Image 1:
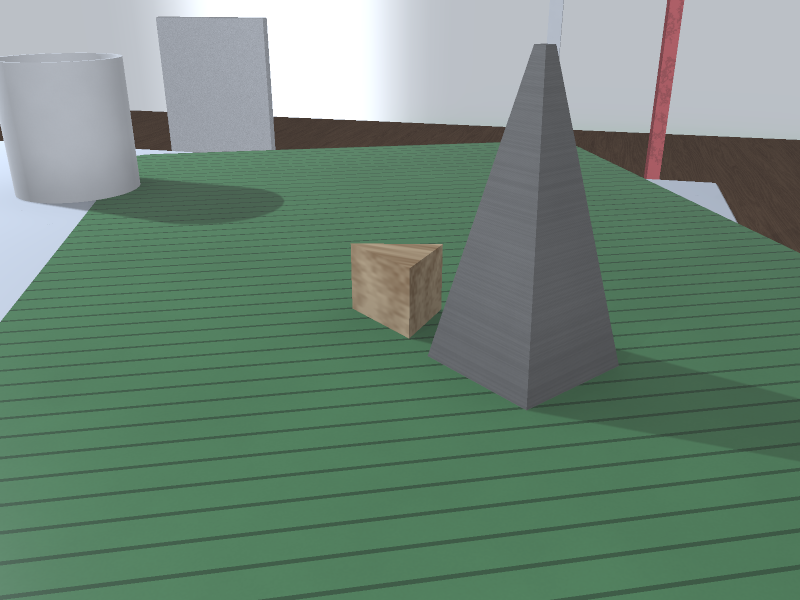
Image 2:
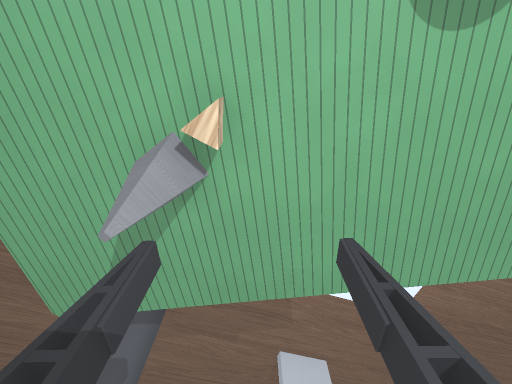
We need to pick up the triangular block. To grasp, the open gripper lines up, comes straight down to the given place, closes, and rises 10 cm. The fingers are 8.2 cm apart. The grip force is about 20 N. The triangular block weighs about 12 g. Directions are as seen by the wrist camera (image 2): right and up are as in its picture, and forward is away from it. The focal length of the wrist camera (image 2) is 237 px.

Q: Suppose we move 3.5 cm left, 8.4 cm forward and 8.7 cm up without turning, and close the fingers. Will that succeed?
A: Yes.

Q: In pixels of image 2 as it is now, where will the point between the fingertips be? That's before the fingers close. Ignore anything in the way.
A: [207, 119]

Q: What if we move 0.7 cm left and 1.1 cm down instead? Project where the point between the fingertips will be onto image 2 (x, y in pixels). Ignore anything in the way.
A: [233, 276]

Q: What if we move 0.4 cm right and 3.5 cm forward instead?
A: [256, 237]

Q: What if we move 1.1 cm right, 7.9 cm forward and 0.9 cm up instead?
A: [265, 215]

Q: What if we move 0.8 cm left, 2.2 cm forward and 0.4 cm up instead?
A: [234, 234]

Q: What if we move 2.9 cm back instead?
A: [245, 273]

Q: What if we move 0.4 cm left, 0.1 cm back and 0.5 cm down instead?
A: [239, 262]

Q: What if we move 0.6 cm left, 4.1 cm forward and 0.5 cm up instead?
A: [240, 227]

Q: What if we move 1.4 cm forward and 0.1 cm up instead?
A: [249, 242]
